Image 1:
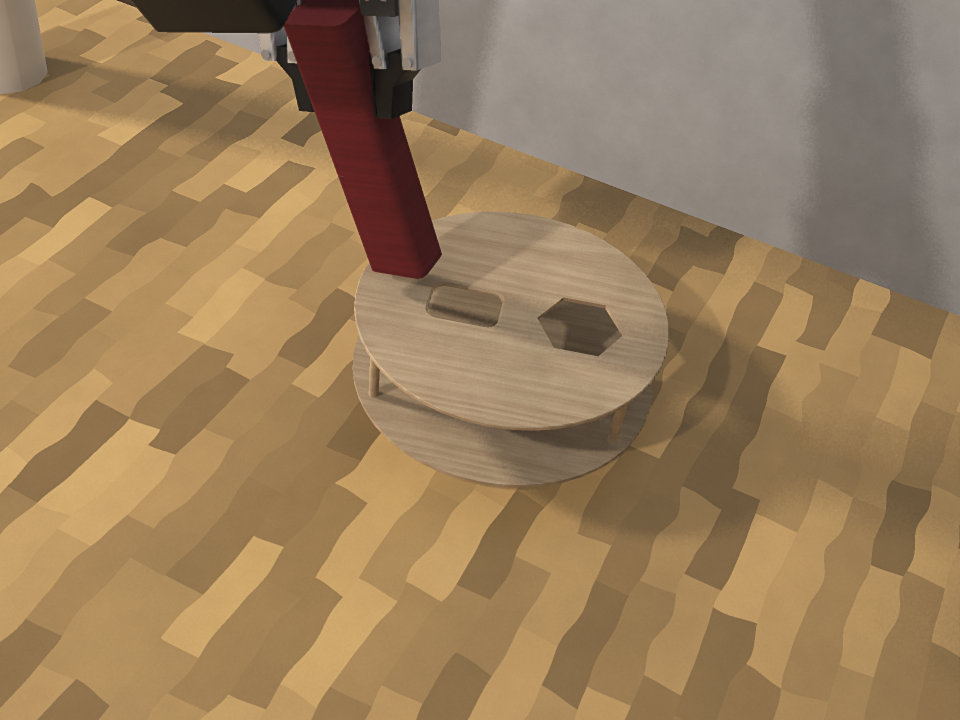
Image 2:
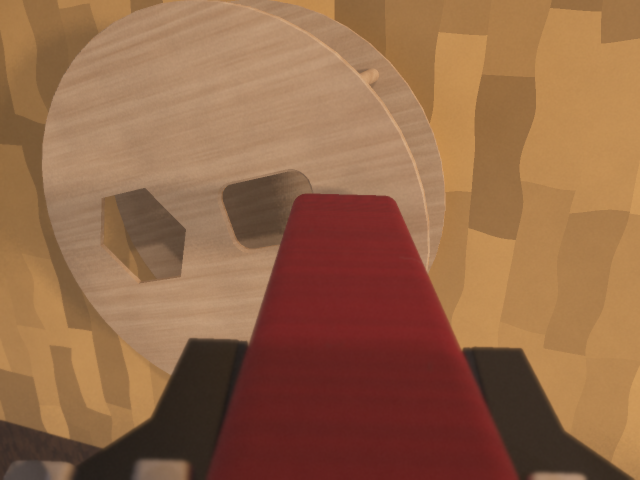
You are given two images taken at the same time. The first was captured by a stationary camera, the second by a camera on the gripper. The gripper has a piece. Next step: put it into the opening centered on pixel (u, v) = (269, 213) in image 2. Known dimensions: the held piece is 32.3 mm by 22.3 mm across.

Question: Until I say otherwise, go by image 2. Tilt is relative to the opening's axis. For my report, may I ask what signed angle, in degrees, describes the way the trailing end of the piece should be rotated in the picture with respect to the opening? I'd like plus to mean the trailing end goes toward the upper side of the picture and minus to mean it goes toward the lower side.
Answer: -6.1°
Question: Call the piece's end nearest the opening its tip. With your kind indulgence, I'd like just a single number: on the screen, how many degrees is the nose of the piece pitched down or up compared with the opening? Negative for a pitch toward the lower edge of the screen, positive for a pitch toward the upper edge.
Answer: -6.1°
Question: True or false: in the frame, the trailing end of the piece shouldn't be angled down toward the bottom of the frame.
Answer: False
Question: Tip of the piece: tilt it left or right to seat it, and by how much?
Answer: Right by 17.0°
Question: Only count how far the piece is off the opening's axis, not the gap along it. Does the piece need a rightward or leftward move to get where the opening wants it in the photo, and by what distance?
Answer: Leftward, 32.4 mm
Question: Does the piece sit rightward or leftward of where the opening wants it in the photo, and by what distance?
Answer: Rightward, 32.4 mm
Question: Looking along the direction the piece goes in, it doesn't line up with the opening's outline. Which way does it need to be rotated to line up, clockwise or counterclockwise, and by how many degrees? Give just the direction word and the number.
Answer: counterclockwise 17.3
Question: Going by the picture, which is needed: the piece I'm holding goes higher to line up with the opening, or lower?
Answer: lower
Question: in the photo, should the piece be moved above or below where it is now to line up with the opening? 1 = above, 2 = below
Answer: 2
